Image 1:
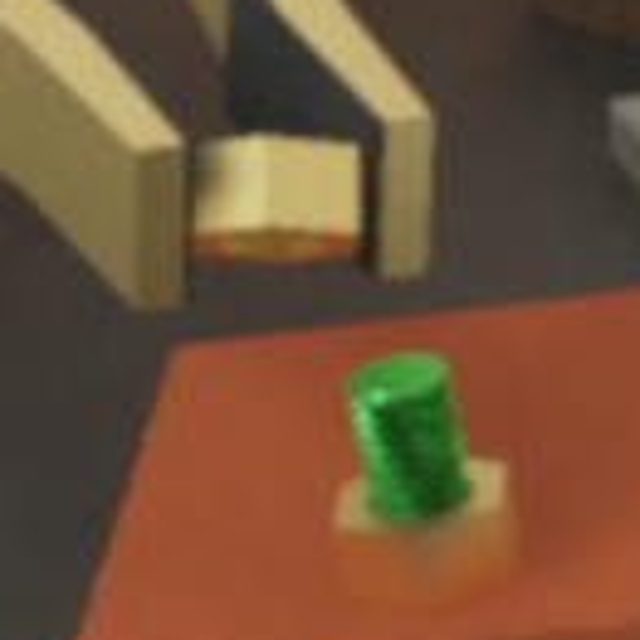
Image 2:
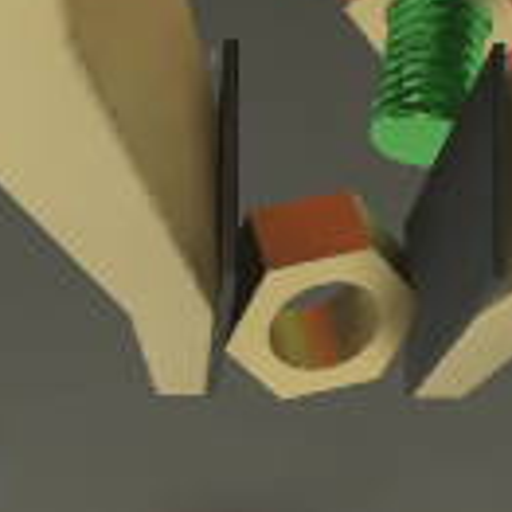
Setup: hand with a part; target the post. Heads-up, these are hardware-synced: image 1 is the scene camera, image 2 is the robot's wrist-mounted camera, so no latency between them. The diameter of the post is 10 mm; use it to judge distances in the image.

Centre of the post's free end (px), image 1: (397, 374)
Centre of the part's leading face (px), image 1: (272, 245)
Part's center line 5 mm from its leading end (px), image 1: (272, 192)
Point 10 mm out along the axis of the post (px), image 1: (378, 279)
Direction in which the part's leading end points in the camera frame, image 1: [0.02, 0.99, -0.13]
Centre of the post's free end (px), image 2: (418, 142)
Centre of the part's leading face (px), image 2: (304, 265)
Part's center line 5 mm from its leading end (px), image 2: (316, 301)
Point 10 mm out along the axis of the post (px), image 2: (402, 237)
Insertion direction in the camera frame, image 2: [0.18, -0.96, 0.20]
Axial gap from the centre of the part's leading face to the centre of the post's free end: 16 mm
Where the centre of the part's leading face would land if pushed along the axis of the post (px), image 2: (331, 114)
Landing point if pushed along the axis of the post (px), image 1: (303, 394)
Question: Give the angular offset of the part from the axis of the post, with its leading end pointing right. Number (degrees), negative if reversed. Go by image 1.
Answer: -11
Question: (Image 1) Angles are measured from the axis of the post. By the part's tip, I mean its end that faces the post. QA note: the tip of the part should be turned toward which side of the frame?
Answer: Right
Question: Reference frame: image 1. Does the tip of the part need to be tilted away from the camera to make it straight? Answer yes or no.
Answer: yes
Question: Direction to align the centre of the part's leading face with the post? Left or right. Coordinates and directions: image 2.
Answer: Right
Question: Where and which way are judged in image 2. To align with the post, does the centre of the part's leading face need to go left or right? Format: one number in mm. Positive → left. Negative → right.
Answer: -9
